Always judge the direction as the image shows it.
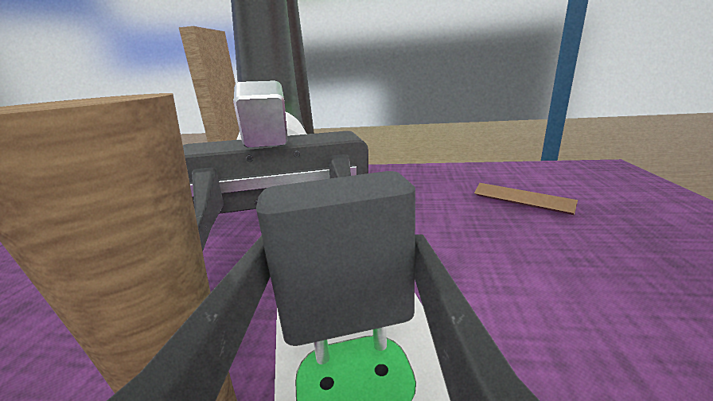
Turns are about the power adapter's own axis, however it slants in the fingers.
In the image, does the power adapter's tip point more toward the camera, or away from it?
away
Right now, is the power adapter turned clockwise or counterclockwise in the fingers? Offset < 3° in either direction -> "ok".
counterclockwise
